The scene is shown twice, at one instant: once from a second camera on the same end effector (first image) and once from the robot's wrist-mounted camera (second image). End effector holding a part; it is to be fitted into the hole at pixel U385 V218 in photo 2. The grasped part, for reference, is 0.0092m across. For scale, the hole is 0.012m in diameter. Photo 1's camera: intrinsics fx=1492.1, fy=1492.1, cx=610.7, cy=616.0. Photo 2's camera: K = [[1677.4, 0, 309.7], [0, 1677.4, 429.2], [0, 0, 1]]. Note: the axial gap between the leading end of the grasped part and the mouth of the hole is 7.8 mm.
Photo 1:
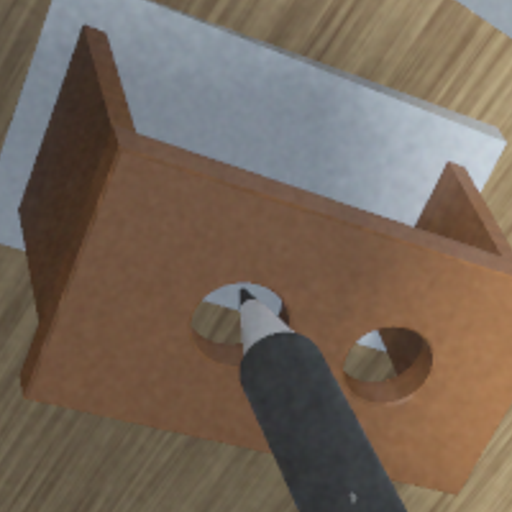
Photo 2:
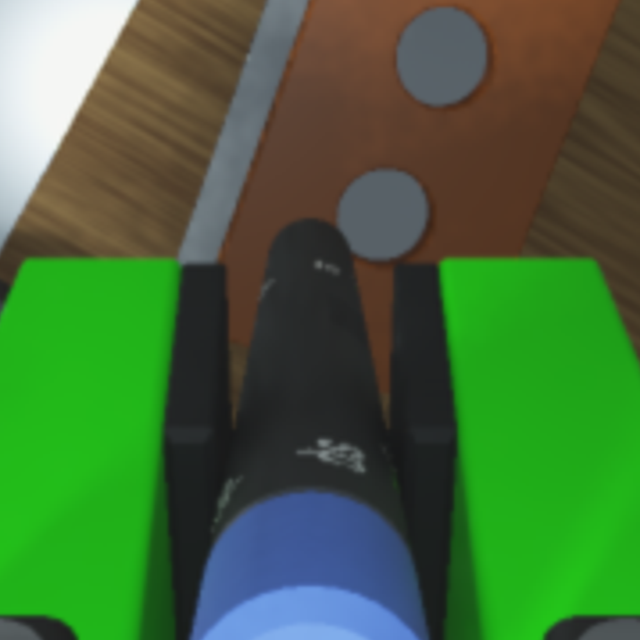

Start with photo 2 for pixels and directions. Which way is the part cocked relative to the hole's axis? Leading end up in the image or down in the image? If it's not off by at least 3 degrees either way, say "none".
none
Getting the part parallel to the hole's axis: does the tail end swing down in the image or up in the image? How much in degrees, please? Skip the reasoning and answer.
2 degrees down
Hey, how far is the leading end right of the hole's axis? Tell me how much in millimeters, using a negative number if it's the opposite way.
-10.0
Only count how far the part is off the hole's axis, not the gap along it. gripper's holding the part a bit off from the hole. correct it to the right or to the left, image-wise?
to the right
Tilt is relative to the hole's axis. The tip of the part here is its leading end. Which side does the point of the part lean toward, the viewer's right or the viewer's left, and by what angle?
The viewer's right, 5°
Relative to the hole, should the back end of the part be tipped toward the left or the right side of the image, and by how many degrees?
Toward the right side, 5 degrees
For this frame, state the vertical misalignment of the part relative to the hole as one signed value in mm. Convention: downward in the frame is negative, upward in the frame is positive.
-1.5 mm
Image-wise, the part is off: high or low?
Low
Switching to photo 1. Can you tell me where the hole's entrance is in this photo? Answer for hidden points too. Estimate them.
(241, 327)
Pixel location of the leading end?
(242, 291)
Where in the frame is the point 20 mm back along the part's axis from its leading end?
(286, 380)
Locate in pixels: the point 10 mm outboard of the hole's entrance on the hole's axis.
(257, 374)
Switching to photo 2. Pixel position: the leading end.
(310, 241)
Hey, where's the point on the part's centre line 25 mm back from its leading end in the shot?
(310, 269)
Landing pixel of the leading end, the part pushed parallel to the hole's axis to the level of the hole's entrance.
(304, 231)
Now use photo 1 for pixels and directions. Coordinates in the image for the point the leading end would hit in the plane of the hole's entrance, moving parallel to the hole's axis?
(230, 255)
